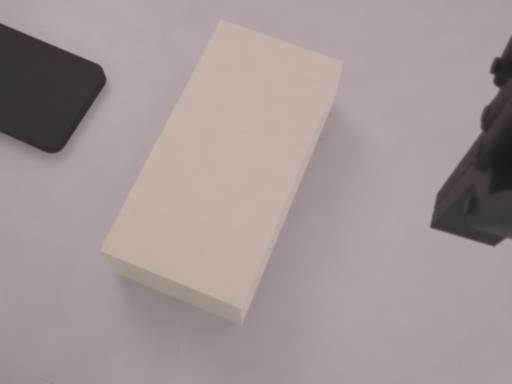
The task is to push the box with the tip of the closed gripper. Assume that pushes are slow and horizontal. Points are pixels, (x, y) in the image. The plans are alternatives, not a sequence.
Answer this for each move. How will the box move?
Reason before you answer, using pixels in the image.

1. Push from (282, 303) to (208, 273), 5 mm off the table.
Center of mass: (230, 167)
Looking along the push, its line passes 60 mm left of the center of mass.
Pushing on the left turns it clockwise.
Answer: It slides, and turns clockwise by about 20° (seen from above).

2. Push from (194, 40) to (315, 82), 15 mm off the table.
Center of mass: (230, 167)
Looking along the push, its line passes 79 mm left of the center of mass.
Pushing on the left turns it clockwise.
Answer: It slides, and turns clockwise by about 35° (seen from above).

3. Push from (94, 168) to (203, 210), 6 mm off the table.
Center of mass: (230, 167)
Looking along the push, its line passes 26 mm right of the center of mass.
Pushing on the right turns it counterclockwise.
Answer: It slides, and turns counterclockwise by about 20° (seen from above).
